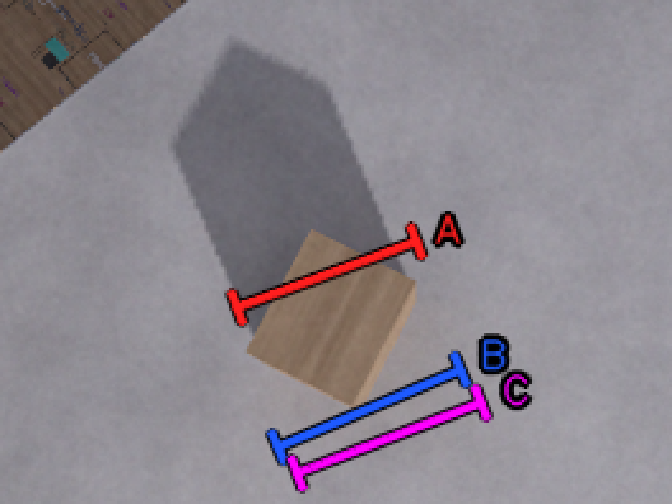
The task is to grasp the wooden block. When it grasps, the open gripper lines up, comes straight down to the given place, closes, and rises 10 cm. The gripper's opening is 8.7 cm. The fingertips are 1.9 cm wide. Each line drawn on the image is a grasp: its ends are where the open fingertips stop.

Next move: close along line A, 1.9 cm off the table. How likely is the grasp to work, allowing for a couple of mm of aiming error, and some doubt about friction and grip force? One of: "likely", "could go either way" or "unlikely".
unlikely
